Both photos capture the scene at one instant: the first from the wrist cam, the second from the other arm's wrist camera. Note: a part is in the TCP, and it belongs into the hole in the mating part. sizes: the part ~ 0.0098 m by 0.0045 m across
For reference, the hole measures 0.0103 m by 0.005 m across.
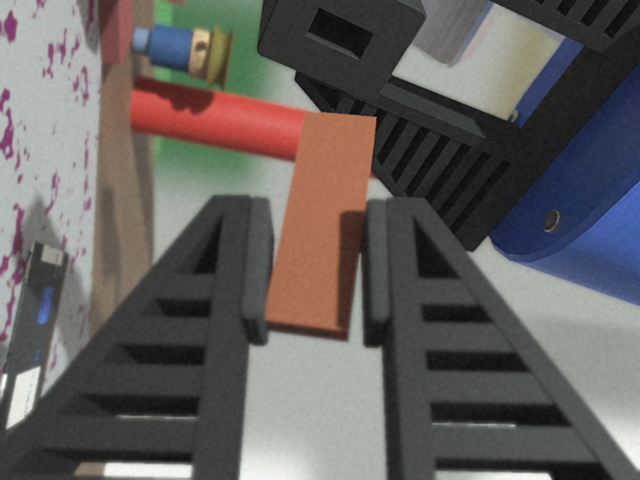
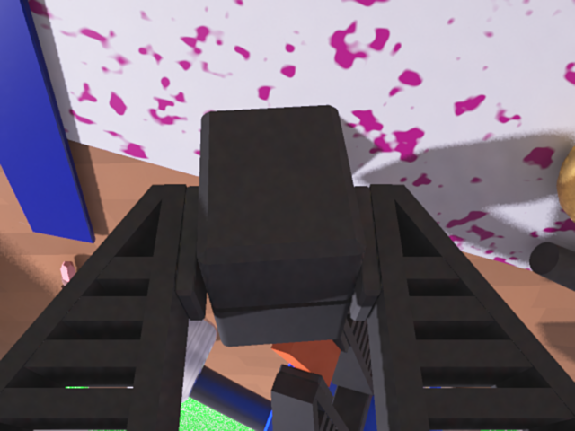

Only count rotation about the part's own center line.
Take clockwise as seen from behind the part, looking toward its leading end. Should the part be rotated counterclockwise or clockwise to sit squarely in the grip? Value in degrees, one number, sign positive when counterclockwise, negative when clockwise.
-3
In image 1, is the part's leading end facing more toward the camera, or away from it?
away
